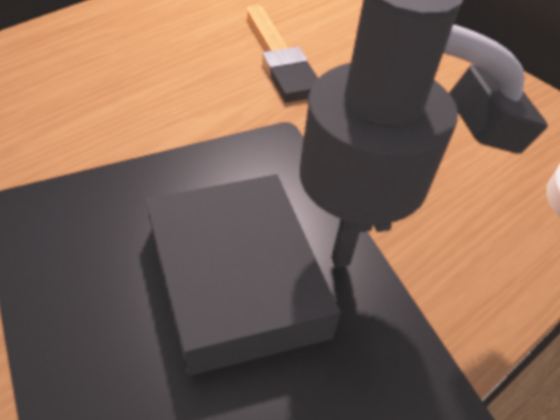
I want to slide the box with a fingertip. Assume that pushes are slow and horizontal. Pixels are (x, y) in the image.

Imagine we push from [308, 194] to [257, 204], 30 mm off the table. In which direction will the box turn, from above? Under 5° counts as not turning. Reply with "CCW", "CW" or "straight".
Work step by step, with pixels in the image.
In the image, it goes mostly left.
The center of mass is at [236, 266]. Projected to the push's height, it's at [236, 257].
The push's line passes above the center of mass.
Pushing left, above the center of mass, turns it counterclockwise.
Answer: CCW
